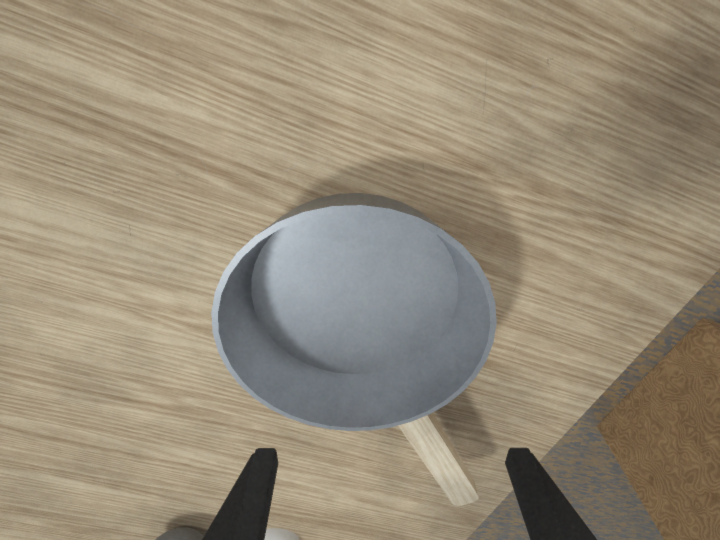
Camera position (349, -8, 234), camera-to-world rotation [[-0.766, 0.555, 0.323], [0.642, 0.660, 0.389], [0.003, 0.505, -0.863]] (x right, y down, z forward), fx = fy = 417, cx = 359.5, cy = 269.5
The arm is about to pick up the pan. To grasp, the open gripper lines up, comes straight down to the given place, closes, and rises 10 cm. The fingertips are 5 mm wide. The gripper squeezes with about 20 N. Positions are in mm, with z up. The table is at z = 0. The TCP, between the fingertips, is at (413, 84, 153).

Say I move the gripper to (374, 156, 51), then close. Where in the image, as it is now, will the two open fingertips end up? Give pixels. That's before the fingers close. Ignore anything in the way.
(453, 324) and (577, 324)

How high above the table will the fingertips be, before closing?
51 mm

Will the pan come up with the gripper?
No.

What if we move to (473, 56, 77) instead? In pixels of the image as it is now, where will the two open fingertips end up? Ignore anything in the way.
(175, 337) and (318, 337)

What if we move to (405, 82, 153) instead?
(294, 441) and (529, 441)

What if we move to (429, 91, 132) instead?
(272, 431) and (461, 431)
